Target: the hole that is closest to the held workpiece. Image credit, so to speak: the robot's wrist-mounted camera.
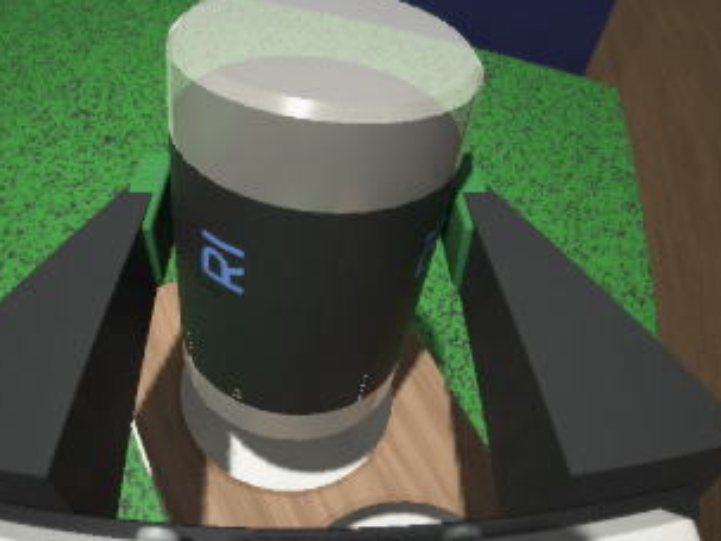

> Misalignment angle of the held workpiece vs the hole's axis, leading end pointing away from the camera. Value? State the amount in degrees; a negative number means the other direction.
-11

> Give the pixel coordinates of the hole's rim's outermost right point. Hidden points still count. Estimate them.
(393, 398)

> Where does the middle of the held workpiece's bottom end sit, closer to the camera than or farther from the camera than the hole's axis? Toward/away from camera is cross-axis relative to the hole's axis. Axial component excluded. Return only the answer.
Farther

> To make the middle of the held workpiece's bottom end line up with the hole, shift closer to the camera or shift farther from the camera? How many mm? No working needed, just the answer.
5 mm closer

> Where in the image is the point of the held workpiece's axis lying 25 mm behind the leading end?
(297, 290)

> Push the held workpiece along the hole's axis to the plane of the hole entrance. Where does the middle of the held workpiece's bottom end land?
(287, 369)

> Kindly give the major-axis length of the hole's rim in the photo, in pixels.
214

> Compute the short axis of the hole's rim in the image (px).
192

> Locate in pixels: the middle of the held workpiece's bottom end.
(289, 351)

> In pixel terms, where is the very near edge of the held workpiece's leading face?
(278, 435)

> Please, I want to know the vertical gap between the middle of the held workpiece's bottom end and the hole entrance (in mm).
12

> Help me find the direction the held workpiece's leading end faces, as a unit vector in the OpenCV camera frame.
[-0.11, 0.80, 0.59]

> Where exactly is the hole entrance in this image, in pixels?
(287, 386)

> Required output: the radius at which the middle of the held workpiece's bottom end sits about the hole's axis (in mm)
5
